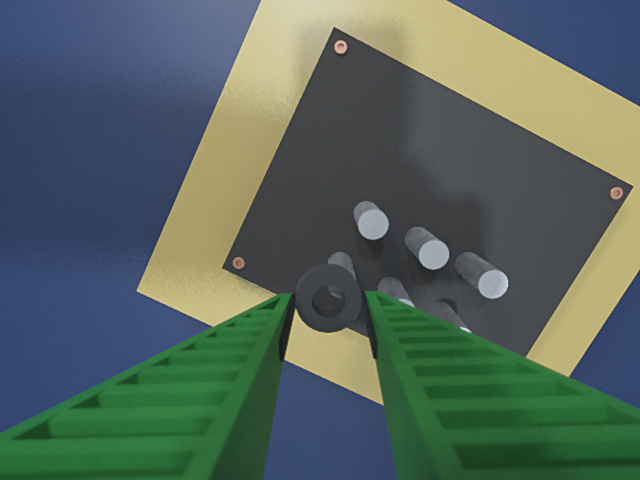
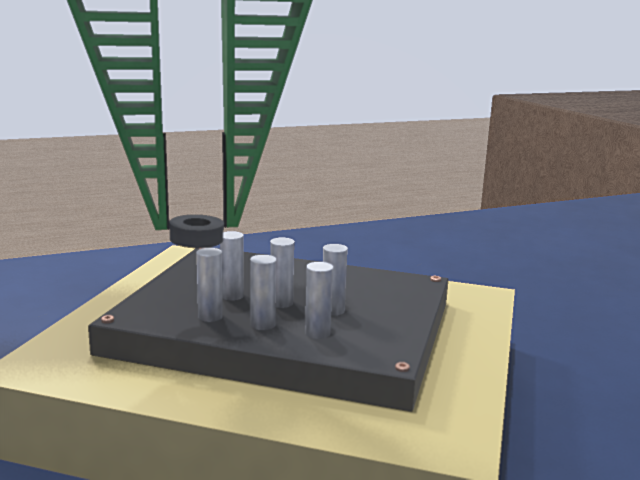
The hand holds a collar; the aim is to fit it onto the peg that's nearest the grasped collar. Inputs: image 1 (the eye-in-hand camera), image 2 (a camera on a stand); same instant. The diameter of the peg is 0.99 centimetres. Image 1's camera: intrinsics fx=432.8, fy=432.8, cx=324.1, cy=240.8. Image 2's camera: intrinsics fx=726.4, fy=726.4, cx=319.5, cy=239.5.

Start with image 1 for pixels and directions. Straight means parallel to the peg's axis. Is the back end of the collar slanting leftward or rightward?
It slants rightward.
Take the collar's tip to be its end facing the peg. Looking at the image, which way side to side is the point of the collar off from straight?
Left
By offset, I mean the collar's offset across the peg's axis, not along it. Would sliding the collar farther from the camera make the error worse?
Yes
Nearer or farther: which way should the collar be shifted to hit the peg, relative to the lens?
Nearer
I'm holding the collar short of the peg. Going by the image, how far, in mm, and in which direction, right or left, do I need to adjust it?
5 mm, right
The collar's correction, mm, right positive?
5 mm
